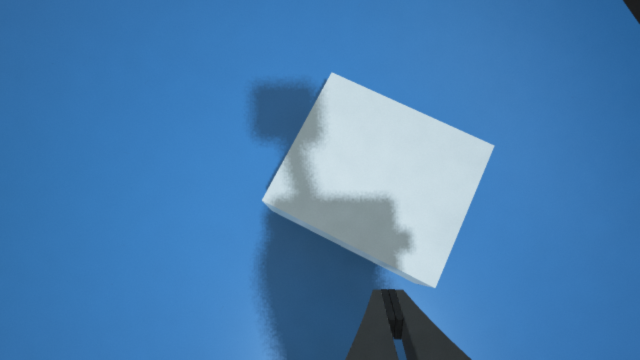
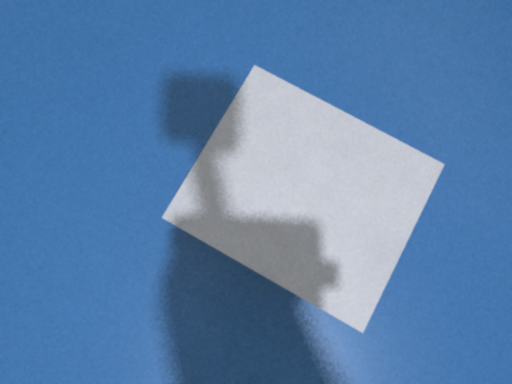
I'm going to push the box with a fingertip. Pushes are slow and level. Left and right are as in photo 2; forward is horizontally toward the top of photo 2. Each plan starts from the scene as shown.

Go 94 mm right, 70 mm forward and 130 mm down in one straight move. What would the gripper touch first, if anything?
The box

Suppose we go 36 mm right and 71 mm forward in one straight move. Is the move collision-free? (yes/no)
yes

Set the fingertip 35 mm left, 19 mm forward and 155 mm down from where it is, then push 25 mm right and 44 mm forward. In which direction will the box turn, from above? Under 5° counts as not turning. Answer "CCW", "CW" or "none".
CW

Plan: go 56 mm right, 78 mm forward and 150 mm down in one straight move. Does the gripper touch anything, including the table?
Yes.

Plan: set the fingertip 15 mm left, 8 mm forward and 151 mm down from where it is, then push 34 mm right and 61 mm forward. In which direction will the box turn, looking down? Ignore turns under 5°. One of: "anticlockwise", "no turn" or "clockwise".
no turn

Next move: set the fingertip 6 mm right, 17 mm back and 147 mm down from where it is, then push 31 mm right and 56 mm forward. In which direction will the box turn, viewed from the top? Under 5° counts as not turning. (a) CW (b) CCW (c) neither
b

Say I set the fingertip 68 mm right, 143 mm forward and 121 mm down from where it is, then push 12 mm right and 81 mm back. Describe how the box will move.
It slides, and turns clockwise by about 30° (seen from above).

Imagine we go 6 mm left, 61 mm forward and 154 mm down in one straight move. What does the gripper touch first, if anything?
The box
